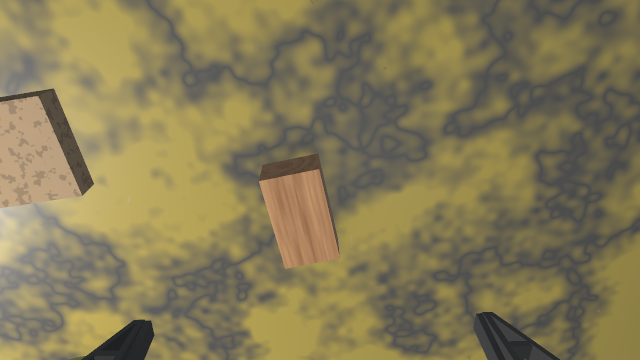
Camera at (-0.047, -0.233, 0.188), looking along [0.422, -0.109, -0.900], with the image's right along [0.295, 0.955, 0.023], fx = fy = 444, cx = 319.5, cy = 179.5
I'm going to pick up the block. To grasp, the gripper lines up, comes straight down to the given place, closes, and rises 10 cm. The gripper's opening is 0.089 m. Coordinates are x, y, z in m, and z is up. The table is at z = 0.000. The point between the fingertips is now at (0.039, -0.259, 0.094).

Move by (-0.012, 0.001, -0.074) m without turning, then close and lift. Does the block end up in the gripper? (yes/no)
no

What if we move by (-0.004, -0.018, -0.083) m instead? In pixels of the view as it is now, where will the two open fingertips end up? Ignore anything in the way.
(170, 194) and (370, 190)
